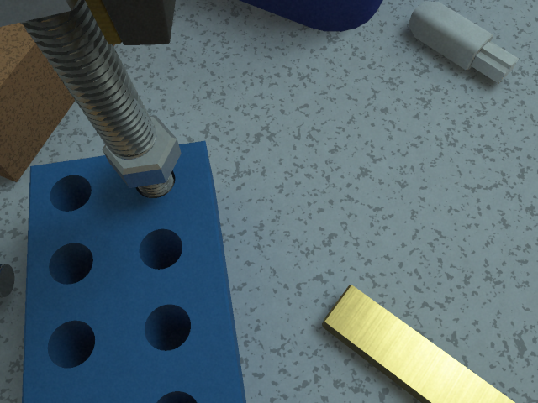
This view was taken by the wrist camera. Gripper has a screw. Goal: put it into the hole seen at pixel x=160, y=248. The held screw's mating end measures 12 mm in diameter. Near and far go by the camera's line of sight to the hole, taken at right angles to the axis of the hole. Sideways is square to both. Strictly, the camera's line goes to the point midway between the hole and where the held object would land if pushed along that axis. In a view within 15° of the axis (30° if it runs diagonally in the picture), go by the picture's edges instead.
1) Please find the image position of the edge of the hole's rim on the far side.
x=152, y=231
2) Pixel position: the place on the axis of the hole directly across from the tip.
x=122, y=177
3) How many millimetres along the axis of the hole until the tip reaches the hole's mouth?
45.4 mm
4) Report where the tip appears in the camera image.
x=133, y=139
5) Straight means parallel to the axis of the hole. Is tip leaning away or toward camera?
toward
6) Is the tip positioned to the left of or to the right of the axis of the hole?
Right
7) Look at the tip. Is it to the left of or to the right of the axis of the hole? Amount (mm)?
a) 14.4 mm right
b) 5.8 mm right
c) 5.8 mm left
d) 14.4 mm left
b
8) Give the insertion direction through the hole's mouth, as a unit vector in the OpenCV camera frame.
[0.00, 0.44, 0.90]
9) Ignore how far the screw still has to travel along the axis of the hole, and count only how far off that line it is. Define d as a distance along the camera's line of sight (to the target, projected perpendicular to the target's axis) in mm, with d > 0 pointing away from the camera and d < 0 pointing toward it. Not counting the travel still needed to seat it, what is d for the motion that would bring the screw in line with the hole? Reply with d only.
-8.6
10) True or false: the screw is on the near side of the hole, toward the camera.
False
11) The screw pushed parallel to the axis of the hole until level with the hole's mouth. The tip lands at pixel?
x=167, y=218
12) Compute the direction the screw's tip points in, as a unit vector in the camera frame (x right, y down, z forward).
[0.09, 0.44, 0.89]
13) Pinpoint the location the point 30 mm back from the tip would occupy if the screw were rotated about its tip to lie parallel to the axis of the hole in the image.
x=93, y=49
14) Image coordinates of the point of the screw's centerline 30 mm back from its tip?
x=79, y=49
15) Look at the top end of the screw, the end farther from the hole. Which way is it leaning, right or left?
Left
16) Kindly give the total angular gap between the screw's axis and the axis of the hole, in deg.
5°
